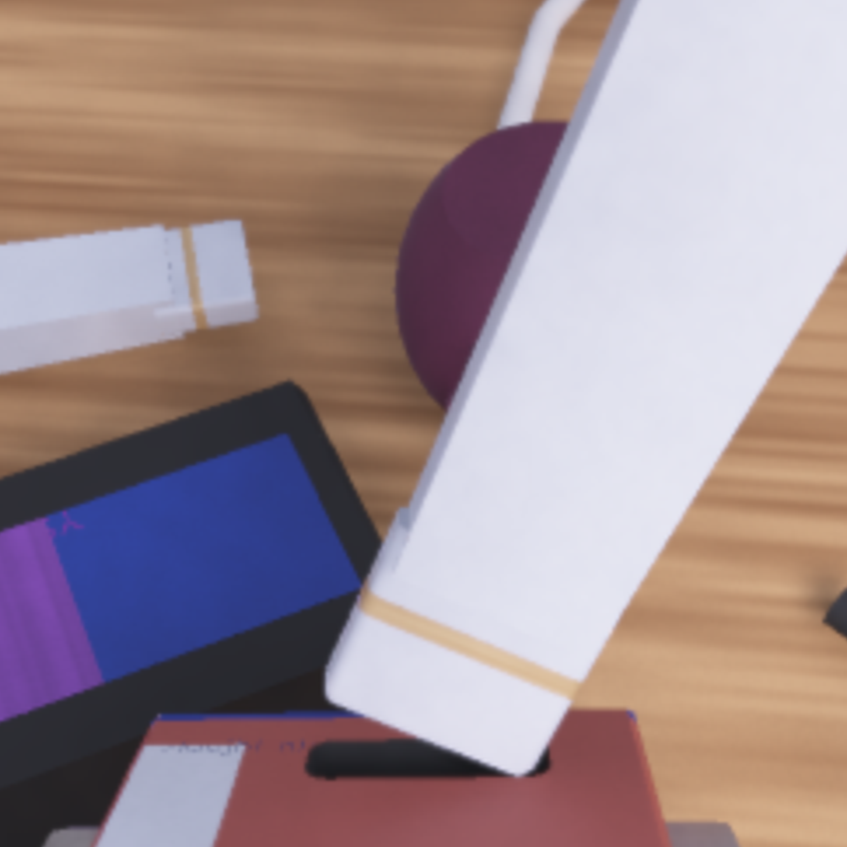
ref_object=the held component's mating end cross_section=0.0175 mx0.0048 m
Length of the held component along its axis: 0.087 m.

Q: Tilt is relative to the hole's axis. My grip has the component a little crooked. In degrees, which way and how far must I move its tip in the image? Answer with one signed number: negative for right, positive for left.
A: -26°
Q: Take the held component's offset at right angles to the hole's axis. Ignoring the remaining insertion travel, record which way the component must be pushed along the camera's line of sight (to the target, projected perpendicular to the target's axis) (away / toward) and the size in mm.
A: Away, 2 mm
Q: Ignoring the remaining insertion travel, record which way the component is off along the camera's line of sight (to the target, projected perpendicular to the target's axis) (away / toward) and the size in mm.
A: Toward, 2 mm
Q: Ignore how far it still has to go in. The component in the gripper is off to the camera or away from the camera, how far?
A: To the camera, 2 mm.
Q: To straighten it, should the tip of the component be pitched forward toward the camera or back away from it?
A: The tip should be pitched forward toward the camera.
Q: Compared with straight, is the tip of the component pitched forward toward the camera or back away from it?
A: The tip is pitched back away from the camera.
